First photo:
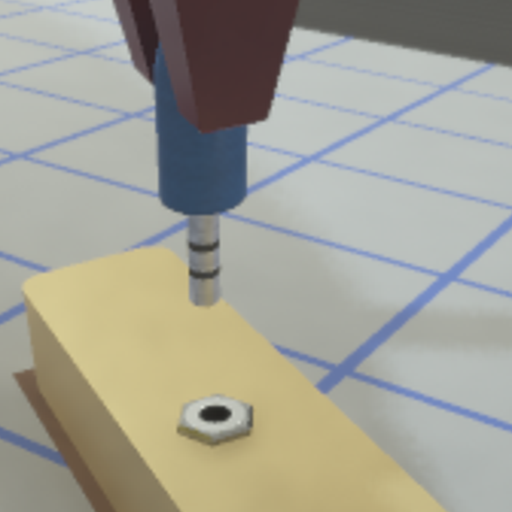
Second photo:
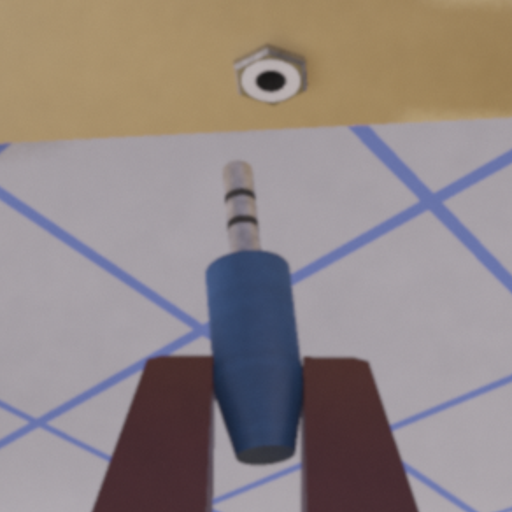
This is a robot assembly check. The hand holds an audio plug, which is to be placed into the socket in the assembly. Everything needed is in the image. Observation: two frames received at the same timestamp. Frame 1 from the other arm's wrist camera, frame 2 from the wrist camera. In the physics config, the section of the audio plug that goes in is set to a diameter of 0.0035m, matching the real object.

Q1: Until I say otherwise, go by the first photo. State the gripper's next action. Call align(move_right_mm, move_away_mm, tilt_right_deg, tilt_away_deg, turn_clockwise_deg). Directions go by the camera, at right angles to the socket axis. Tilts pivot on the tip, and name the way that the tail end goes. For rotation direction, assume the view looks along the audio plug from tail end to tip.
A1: align(0.5, -3.9, -2, 5, 0)
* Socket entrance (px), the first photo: x=215, y=414
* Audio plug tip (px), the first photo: x=204, y=301
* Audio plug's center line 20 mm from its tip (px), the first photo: x=201, y=142
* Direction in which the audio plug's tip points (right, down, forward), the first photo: [0.11, 0.78, 0.62]
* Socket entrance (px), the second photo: x=270, y=81
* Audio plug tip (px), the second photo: x=236, y=166
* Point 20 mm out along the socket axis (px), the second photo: x=270, y=222
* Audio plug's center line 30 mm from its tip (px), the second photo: x=261, y=408
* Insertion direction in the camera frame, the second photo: [0.00, -0.93, 0.37]
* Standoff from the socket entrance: 0.0131 m
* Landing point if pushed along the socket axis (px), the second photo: x=238, y=76
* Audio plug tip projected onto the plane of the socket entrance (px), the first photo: x=210, y=396
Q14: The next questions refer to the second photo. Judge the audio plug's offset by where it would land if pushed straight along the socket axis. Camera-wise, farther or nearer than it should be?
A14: Nearer
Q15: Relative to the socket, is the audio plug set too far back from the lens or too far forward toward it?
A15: Too far forward toward the lens, 0.7 mm.
